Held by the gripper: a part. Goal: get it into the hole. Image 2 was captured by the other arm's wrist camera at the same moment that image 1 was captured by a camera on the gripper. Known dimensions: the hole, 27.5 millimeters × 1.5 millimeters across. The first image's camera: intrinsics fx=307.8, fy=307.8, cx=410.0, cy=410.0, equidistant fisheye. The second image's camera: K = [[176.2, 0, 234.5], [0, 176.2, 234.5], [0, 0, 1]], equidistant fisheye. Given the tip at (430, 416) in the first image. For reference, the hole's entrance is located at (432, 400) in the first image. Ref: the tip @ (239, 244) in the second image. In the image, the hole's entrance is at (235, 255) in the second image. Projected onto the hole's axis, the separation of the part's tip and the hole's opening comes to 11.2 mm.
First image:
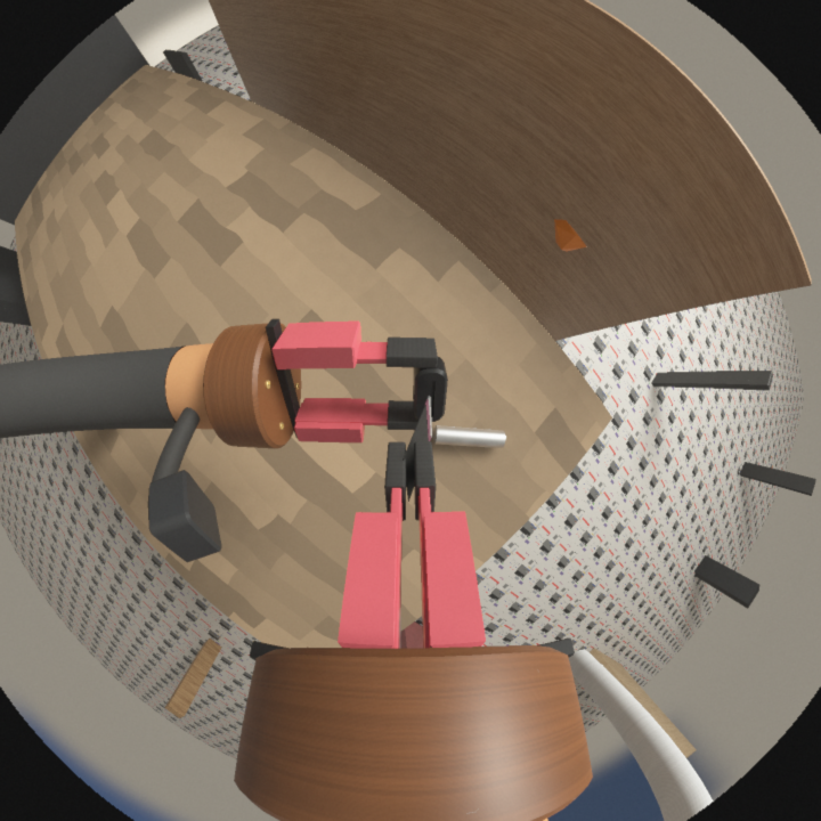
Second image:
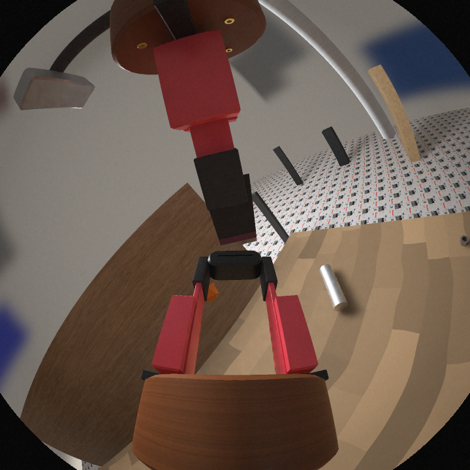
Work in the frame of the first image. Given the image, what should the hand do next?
Swing the part's back end 15° right and 12° farther from the camera, pivoting on its tip. Roll it 6° clockwise, as seen from its back end. Move the part 2.7 mm right and 2.1 mm closer to the camera. Then slide it straight in.
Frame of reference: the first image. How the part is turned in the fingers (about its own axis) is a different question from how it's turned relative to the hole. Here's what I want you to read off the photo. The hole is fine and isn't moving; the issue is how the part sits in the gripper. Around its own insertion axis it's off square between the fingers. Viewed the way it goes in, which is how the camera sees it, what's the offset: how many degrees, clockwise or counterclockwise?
4 degrees counterclockwise
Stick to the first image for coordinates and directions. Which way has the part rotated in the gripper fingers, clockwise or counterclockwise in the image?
Counterclockwise
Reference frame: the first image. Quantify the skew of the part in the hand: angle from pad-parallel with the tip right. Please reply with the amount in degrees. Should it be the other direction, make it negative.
15
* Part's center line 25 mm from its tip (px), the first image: (420, 442)
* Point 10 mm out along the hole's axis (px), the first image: (434, 411)
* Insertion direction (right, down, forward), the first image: [-0.04, -0.68, 0.74]
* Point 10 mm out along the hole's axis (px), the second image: (235, 244)
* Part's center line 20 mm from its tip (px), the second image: (235, 224)
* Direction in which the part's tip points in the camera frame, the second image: [0.16, 0.69, 0.71]
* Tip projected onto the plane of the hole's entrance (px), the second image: (239, 256)
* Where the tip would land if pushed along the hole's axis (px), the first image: (428, 403)
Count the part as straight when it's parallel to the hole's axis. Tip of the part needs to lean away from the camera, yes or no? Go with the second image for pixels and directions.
No
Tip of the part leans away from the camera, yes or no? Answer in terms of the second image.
Yes
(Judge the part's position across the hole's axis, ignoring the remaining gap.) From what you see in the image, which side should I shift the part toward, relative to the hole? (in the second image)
The left
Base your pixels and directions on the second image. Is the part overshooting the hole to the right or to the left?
right
